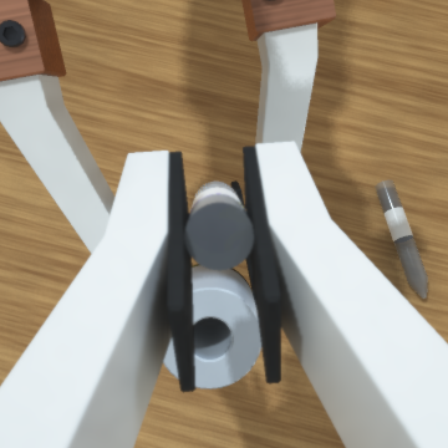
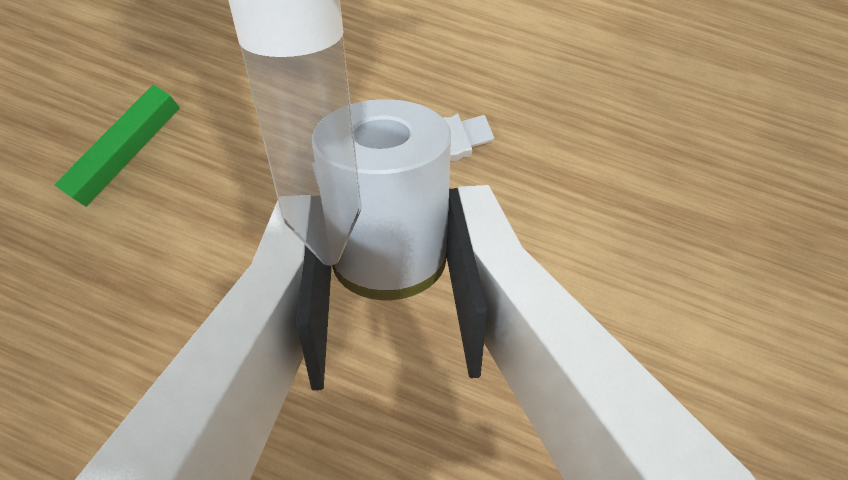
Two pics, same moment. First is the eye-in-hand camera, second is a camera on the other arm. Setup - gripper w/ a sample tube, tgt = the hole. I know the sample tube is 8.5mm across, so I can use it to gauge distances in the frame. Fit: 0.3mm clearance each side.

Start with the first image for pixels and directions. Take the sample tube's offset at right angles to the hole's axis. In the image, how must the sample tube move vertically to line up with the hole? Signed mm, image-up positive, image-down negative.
-29.2 mm
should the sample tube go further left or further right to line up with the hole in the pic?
further left
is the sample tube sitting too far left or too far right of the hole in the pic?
too far right
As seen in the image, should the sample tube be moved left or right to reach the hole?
Left
